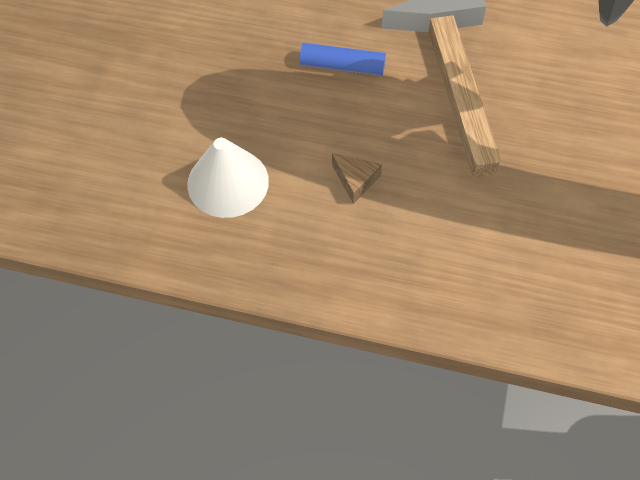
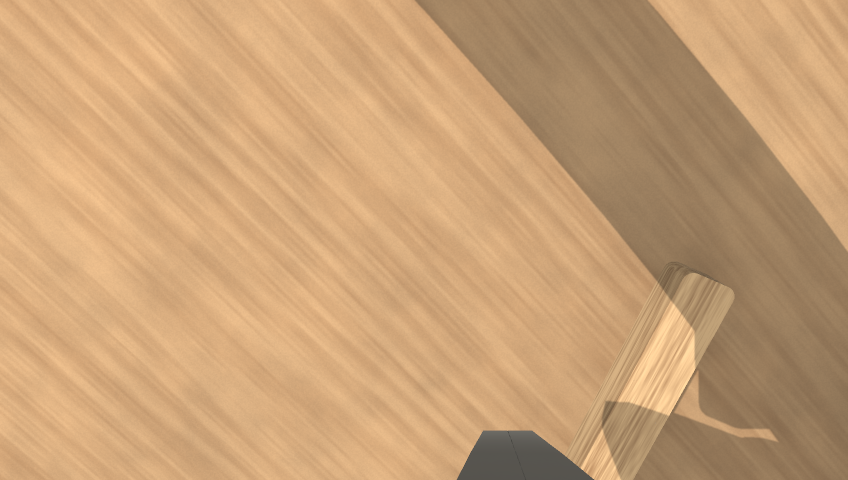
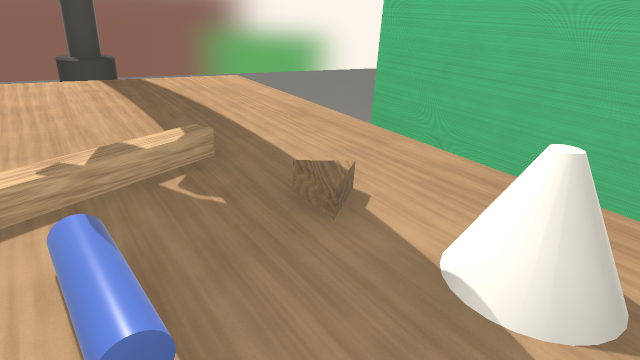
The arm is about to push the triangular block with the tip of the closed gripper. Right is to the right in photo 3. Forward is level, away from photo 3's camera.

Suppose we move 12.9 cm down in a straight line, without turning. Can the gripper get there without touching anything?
Yes.
